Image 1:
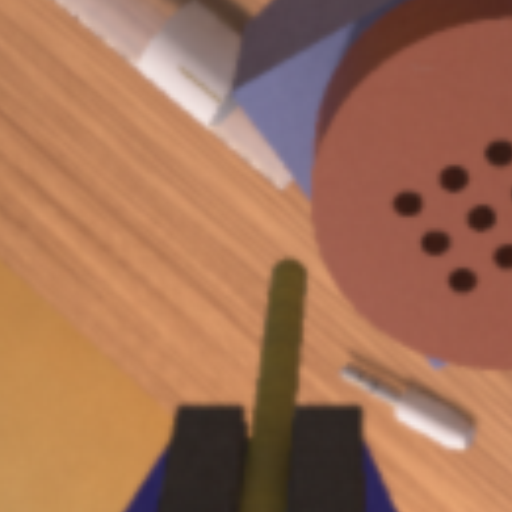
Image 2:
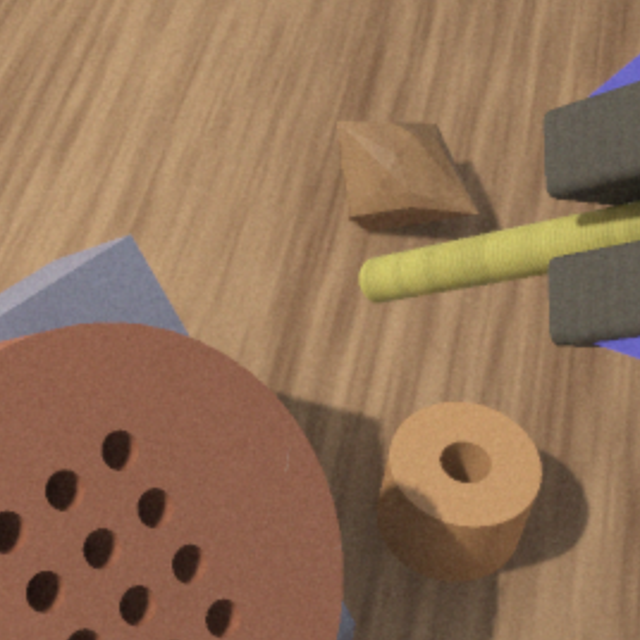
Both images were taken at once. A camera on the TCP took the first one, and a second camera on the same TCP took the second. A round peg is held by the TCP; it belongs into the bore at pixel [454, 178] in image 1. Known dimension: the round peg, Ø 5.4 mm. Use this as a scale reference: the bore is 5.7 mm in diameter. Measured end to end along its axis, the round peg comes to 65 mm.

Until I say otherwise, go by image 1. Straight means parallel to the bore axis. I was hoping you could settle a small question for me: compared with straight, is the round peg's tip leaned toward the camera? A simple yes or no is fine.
No
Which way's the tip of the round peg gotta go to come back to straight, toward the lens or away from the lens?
Toward
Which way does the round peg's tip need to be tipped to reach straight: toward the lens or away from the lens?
Toward the lens, by 4°.
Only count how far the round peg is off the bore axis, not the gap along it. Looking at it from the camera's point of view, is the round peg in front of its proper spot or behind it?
front
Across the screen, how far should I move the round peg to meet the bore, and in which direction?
27 mm to the right
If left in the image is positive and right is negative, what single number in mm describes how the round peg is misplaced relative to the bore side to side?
+27 mm
